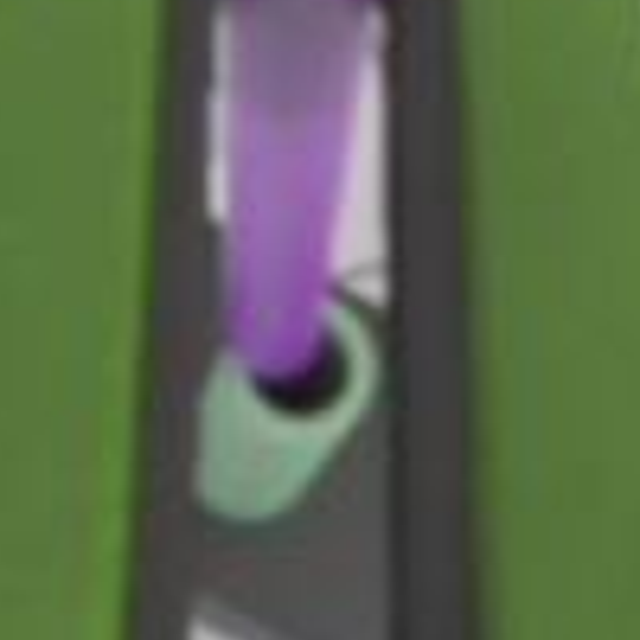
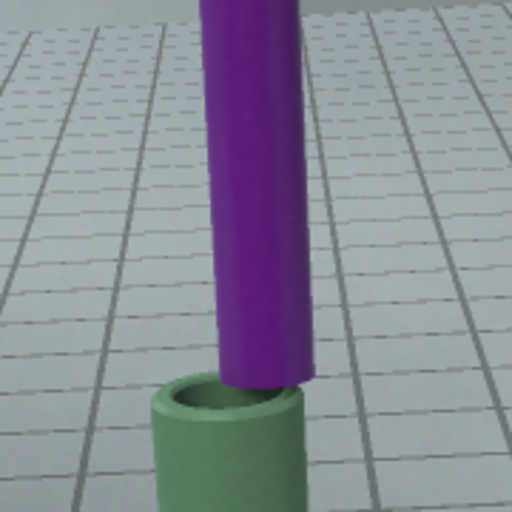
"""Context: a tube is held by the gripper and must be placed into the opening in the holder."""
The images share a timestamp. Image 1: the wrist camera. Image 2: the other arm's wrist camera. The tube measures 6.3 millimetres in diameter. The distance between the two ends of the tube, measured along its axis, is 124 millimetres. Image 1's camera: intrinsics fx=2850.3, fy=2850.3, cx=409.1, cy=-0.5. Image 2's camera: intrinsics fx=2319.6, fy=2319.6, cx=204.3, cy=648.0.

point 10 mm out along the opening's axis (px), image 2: (217, 239)
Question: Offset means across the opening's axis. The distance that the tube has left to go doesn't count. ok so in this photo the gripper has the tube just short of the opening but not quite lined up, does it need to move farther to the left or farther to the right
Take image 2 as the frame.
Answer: farther to the left
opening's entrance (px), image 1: (299, 365)
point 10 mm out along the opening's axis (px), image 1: (316, 335)
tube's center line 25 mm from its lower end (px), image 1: (278, 253)
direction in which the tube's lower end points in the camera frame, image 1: [-0.06, 0.28, 0.96]
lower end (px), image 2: (267, 377)
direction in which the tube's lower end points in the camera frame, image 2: [0.06, 0.95, 0.32]
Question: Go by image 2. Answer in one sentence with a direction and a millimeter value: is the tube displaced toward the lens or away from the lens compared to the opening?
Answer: It is displaced 1 mm away from the lens.
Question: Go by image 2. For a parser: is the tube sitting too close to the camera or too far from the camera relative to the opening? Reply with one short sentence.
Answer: It is too far from the camera.
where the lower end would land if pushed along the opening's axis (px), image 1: (271, 330)
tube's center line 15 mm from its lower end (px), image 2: (256, 144)
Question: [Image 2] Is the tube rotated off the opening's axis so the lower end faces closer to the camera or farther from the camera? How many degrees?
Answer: 5° closer
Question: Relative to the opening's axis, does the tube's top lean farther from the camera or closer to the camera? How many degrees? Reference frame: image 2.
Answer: 5° farther
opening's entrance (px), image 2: (226, 390)
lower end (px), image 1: (272, 329)
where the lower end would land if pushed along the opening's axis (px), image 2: (267, 383)
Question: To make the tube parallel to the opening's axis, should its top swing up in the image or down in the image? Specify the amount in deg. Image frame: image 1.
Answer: 1° up
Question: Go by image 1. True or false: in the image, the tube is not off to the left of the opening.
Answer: False
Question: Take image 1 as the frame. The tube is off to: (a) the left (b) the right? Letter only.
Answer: a
